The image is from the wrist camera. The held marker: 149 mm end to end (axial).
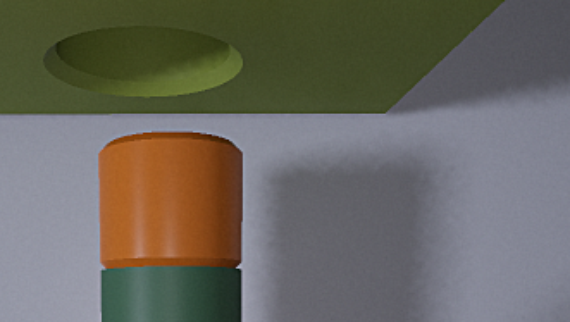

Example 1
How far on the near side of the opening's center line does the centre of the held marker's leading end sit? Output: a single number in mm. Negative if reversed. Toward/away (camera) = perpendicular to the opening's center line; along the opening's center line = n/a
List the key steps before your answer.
Leading end at (170,148), opening at (143,66)
Gap along the axis ≈ 10.1 mm
Pushed straight in, it lands at (170,61)
Its miss has a component of 4.9 px to the near side
Scale that way ≈ 2.89 px/mm
Offset = 4.9 / 2.89 = 1.7 mm
Final answer: 1.7
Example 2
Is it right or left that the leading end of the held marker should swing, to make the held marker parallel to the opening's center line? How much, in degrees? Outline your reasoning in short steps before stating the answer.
Leading end at (170,148)
10 mm back along its center line: (170,231)
If it were straight, that would be at (170,231)
The difference has a component of 0.2 px right
At about 7.96 px/mm, that's 0.2 / 7.96 = 0.0 mm
Its tail end leans asin(0.0 / 10) = 0° that way
Final answer: 0°
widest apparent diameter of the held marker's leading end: 128 px
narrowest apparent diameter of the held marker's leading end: 31 px
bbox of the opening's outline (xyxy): [56, 32, 230, 93]
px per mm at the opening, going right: 8.1
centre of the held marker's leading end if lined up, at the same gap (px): (144,151)
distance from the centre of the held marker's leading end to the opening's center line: 3.7 mm
